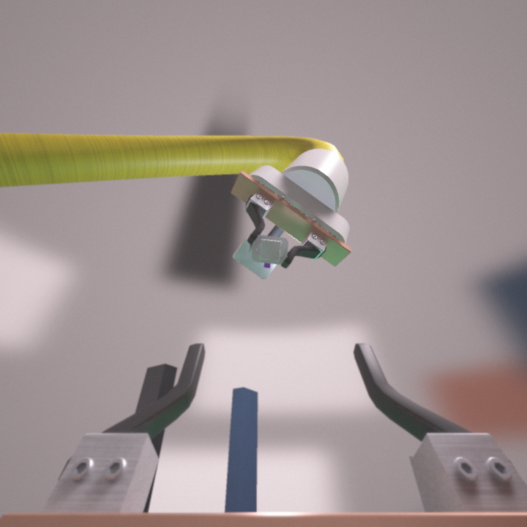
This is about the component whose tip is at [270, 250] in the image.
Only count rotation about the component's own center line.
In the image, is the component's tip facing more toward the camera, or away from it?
toward

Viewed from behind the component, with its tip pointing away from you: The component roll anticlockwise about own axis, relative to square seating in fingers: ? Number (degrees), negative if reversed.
-29
